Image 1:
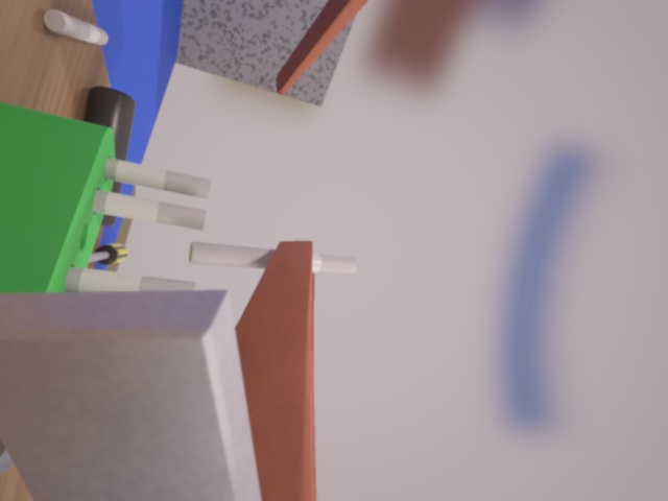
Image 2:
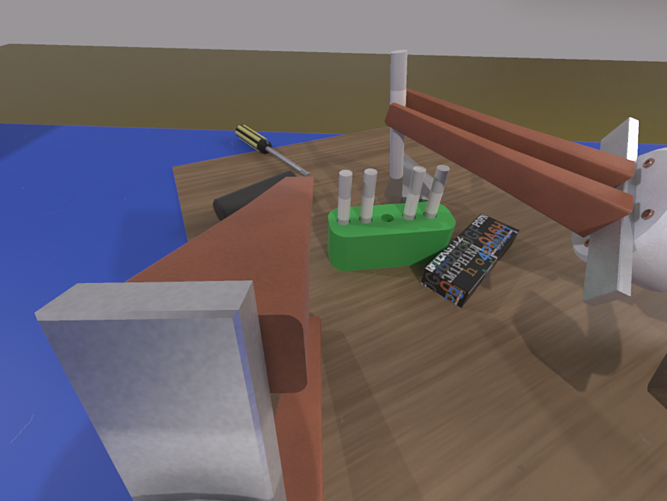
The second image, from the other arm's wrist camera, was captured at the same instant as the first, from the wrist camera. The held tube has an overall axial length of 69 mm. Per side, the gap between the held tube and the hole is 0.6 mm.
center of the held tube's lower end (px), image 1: [190, 252]
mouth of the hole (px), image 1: [84, 237]
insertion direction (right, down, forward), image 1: [-0.93, -0.16, -0.34]
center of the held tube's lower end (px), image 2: [396, 176]
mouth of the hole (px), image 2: [387, 217]
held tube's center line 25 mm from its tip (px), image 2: [397, 138]
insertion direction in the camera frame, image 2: [-0.02, 0.73, 0.69]
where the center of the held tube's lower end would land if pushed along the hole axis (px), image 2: [388, 219]
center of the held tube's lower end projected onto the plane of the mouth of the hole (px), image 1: [83, 236]
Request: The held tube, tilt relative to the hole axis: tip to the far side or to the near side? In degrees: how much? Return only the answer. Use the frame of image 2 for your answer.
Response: 1° to the near side
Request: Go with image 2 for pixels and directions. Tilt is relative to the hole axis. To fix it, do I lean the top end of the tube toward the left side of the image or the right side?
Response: Right side
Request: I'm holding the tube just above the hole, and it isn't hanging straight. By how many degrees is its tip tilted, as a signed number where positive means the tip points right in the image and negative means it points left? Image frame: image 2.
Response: 8°
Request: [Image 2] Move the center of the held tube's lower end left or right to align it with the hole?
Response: left
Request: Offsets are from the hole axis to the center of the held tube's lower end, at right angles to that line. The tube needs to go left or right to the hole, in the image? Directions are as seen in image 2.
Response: Left
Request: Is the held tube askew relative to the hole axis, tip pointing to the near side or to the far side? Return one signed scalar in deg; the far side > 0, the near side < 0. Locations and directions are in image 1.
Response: -7
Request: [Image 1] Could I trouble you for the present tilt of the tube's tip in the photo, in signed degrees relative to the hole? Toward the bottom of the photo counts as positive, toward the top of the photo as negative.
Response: +4°
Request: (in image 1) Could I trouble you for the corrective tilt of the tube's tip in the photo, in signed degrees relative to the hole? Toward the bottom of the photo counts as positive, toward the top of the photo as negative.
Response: -4°
